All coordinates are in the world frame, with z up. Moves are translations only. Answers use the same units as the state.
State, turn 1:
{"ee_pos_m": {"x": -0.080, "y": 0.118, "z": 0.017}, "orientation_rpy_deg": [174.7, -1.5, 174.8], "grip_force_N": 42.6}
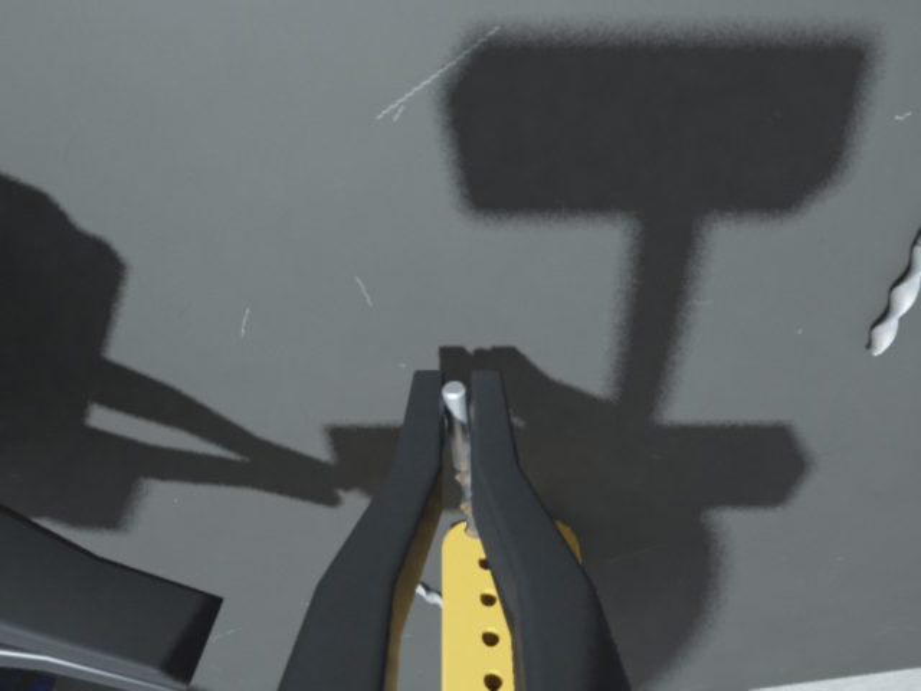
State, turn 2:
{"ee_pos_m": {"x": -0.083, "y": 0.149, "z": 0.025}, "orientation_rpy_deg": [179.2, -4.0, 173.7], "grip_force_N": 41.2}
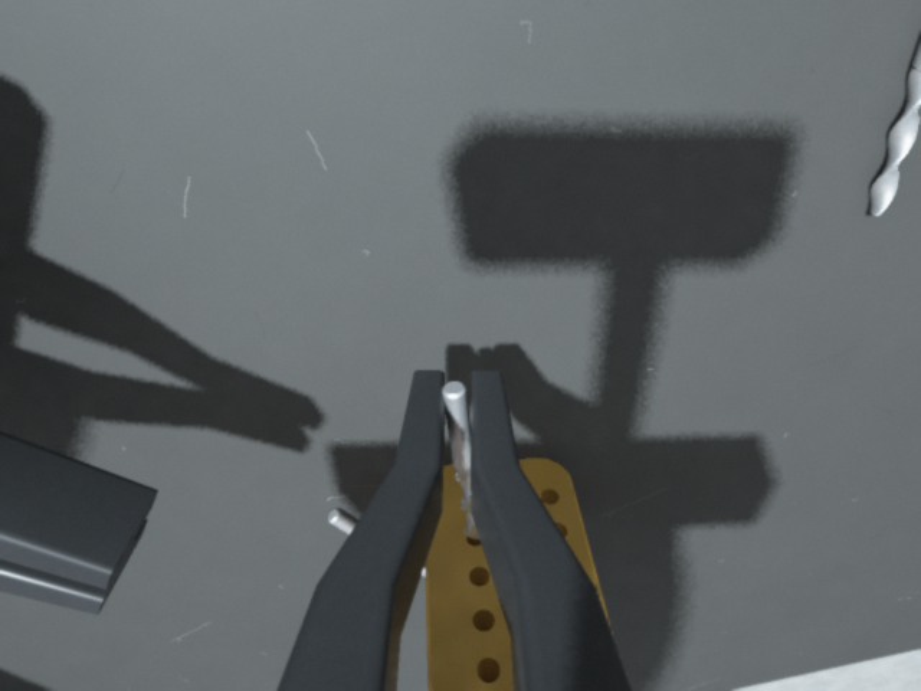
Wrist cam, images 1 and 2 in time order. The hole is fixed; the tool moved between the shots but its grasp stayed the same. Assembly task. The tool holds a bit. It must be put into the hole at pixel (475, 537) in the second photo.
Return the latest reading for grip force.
41.2 N

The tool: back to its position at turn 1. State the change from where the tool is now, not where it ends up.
{"x": 0.003, "y": -0.031, "z": -0.008}
